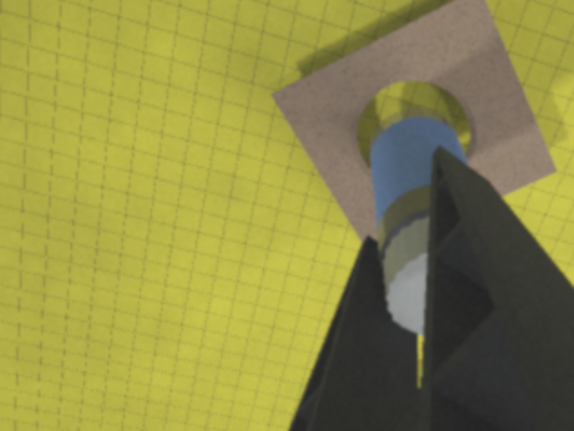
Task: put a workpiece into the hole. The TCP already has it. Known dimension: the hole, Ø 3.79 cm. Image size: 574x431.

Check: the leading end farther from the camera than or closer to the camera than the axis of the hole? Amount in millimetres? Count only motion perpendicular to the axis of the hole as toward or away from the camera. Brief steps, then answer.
Leading end at (413, 145), hole at (413, 137)
Gap along the axis ≈ 3.3 mm
Pushed straight in, it lands at (413, 142)
Its miss has a component of 4.8 px farther from the camera
Scale that way ≈ 2.86 px/mm
Offset = 4.8 / 2.86 = 1.7 mm
So: Farther, 1.7 mm

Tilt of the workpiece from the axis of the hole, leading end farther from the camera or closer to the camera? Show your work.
Leading end at (413, 145)
30 mm back along its center line: (425, 195)
If it were straight, that would be at (416, 181)
The difference has a component of 15.8 px farther from the camera
At about 3.27 px/mm, that's 15.8 / 3.27 = 4.8 mm
Its rear end leans asin(4.8 / 30) = 9° that way, so its leading end points closer to the camera
So: Closer

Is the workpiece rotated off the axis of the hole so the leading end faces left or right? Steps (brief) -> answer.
Leading end at (413, 145)
30 mm back along its center line: (425, 195)
If it were straight, that would be at (416, 181)
The difference has a component of 8.3 px right
At about 3.57 px/mm, that's 8.3 / 3.57 = 2.3 mm
Its rear end leans asin(2.3 / 30) = 4° that way, so its leading end points left
So: Left
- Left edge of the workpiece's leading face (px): (376, 149)
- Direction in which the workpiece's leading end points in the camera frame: [-0.12, -0.53, 0.84]
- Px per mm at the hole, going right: 3.0
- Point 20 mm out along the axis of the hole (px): (415, 158)
